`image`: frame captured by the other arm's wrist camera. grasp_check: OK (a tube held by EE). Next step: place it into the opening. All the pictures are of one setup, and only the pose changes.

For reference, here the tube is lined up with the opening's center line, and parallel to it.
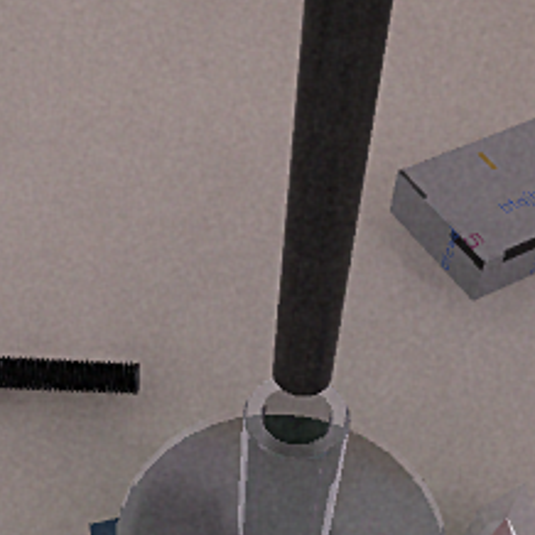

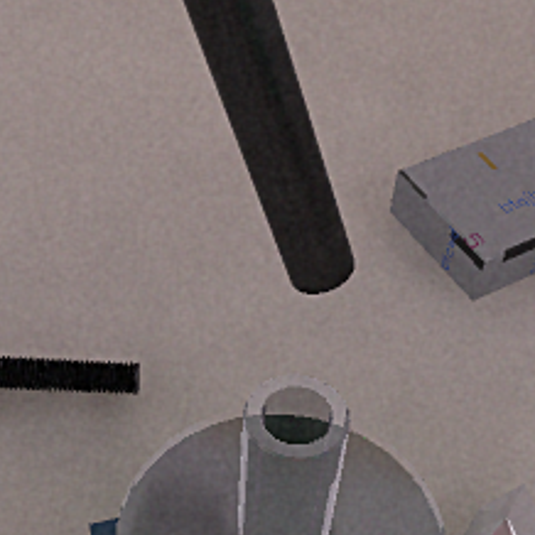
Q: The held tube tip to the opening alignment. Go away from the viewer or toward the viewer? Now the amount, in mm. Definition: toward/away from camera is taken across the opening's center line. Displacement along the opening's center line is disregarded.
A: toward, 1 mm

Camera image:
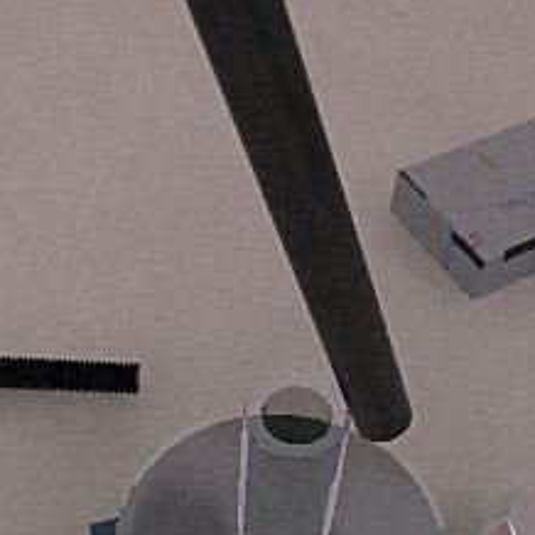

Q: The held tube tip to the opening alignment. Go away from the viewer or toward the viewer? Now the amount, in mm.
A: away, 1 mm

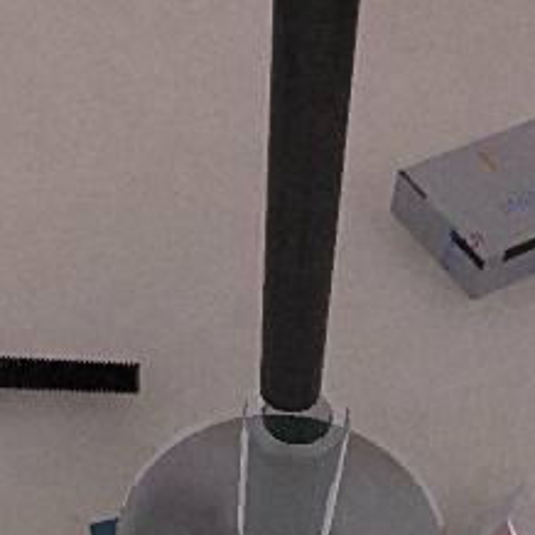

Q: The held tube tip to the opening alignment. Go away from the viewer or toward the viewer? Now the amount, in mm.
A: away, 4 mm
